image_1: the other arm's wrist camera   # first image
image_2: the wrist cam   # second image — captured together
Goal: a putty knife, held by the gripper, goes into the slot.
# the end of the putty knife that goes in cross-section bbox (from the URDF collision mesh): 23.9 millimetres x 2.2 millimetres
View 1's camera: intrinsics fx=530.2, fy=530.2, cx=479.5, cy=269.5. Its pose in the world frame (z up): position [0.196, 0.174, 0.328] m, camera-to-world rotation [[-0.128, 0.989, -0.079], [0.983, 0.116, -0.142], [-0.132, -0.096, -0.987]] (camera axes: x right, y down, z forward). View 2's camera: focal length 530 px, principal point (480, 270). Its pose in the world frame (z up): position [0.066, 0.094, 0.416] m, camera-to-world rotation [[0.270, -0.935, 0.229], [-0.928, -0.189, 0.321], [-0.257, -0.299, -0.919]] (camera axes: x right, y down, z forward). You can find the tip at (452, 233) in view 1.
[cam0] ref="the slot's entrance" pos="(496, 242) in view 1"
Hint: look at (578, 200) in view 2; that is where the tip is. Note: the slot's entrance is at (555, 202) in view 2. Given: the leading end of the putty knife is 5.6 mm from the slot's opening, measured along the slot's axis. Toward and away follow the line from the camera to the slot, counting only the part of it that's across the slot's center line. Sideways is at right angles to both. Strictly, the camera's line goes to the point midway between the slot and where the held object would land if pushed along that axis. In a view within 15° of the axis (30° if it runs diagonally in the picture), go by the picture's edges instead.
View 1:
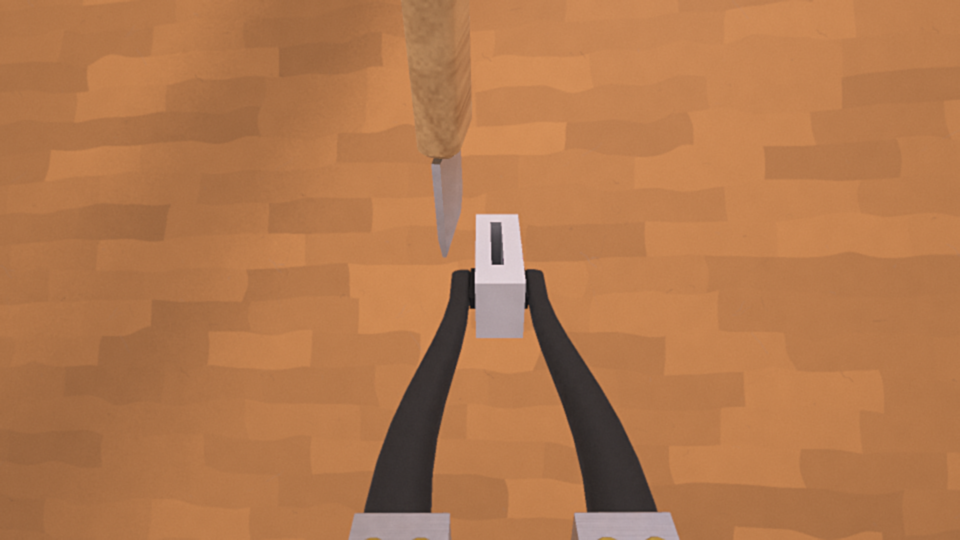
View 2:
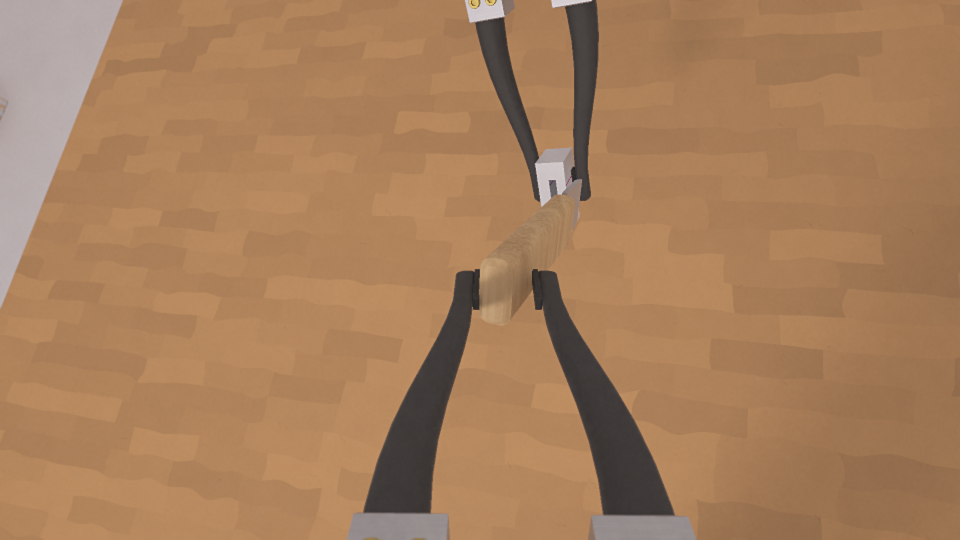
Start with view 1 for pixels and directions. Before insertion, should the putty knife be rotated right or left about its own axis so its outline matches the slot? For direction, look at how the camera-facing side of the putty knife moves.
right

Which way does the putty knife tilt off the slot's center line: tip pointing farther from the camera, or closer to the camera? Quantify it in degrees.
farther, 10°

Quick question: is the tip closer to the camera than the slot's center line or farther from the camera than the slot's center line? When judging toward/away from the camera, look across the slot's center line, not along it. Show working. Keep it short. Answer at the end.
View 1: tip at (452, 233), slot at (496, 242)
View 2: tip at (578, 200), slot at (555, 202)
Let g be the gap along the axis, d the offset away from view 1's camera, and s the offset to the right in view 1
s ≈ -14.0 mm
In view 1 it looks 2.6 mm out along the axis: 0.85 g + 0.53 d + 0.03 s = 2.6
In view 2 it looks 9.5 mm across the axis (right is positive): 0.57 d - 0.82 s = 9.5
Solving: g = 5.7 mm, d = -3.5 mm
=> closer
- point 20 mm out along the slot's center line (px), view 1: (497, 185)
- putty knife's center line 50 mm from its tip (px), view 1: (442, 79)
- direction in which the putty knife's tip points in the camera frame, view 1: [0.01, 0.70, 0.72]
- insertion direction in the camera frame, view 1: [0.01, 0.82, 0.58]
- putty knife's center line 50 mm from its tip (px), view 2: (552, 229)
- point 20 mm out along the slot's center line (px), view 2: (545, 219)
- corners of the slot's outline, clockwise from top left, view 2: (548, 180), (555, 179), (561, 224), (554, 224)
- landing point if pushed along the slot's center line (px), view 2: (580, 195)
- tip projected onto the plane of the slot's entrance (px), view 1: (452, 248)
